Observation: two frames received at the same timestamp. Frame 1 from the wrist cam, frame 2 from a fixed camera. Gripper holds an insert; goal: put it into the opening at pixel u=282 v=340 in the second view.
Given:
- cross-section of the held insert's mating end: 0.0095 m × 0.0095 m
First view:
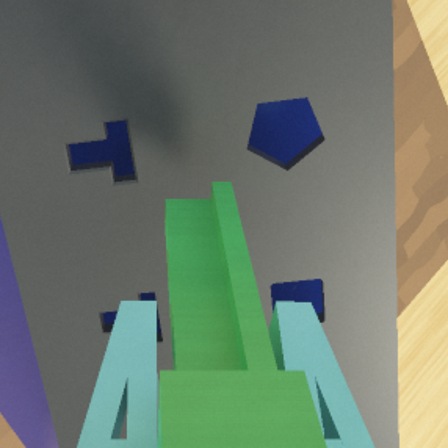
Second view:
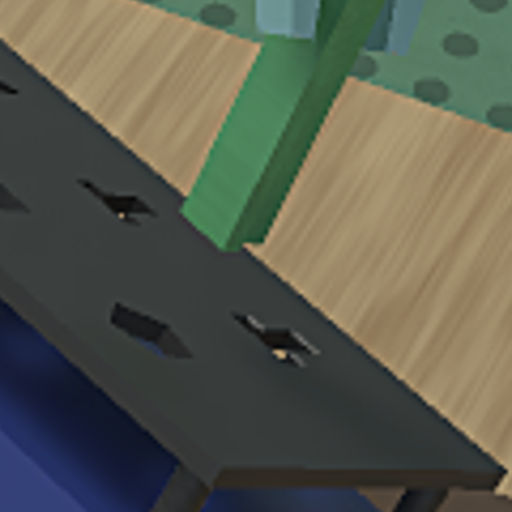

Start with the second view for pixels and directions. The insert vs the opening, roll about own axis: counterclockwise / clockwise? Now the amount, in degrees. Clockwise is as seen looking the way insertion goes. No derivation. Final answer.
clockwise, 9°
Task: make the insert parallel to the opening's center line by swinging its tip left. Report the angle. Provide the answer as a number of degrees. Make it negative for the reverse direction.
+4
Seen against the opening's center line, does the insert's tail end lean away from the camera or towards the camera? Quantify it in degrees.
towards, 1°
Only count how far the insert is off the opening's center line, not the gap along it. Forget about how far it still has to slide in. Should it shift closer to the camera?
No
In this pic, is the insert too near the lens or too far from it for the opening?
Too near
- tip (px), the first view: [197, 210]
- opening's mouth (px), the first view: [99, 155]
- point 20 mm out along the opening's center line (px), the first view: [82, 207]
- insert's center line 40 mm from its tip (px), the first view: [222, 388]
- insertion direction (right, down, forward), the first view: [0.04, -0.42, 0.91]
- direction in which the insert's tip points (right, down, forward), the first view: [-0.02, -0.45, 0.89]
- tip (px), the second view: [227, 234]
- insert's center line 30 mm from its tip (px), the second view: [329, 31]
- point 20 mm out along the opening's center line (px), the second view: [358, 213]
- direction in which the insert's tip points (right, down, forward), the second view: [-0.40, 0.87, 0.30]
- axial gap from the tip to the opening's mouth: 11 mm
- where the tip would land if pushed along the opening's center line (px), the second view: [183, 307]
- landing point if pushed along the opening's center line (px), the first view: [196, 180]
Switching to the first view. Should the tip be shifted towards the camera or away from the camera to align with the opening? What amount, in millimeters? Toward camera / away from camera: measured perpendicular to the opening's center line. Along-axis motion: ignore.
towards, 2 mm
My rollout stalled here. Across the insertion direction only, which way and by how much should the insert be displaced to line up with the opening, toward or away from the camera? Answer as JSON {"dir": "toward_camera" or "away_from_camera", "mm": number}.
{"dir": "toward_camera", "mm": 2}
